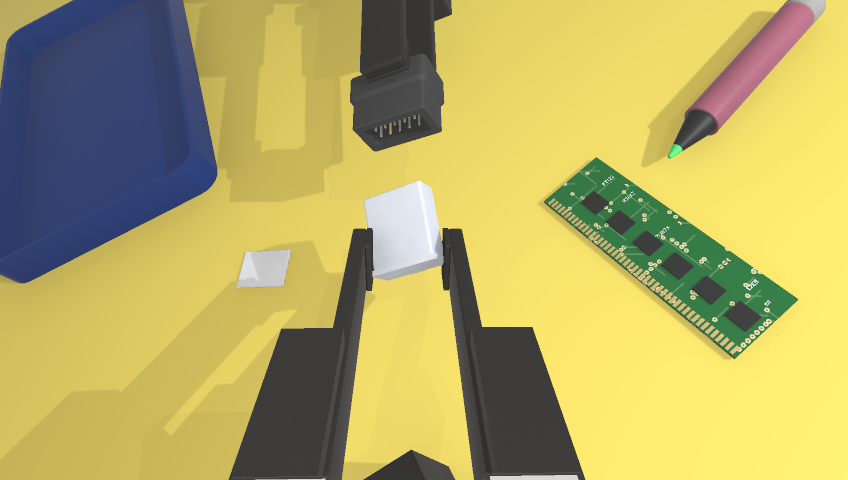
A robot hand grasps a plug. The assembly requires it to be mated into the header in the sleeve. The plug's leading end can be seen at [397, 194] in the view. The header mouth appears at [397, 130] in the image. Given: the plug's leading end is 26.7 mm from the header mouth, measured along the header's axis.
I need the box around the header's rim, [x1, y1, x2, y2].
[362, 113, 432, 146]
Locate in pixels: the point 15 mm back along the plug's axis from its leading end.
[403, 232]
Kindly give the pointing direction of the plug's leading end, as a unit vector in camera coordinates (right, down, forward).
[-0.17, -0.95, 0.28]
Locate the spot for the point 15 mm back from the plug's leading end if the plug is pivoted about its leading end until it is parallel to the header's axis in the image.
[397, 230]
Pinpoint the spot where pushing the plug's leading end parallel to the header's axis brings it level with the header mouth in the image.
[397, 134]
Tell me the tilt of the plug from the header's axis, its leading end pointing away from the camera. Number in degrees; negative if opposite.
-8
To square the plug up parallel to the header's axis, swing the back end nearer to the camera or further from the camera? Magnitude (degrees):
nearer, 8 degrees
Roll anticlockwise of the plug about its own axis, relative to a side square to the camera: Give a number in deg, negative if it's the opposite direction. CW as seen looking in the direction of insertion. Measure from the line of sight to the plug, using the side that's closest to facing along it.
26
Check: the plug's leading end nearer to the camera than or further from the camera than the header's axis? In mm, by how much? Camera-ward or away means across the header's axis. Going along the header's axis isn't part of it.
further, 3 mm
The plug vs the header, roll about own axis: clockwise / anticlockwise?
anticlockwise
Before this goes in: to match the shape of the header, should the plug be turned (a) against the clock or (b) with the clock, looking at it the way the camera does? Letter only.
b
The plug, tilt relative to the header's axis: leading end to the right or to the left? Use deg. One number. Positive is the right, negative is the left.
-9
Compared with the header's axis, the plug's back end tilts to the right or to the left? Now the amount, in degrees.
right, 9 degrees
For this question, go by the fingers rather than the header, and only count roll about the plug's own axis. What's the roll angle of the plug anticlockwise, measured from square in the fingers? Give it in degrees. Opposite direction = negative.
28
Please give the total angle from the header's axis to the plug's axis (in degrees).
12 degrees
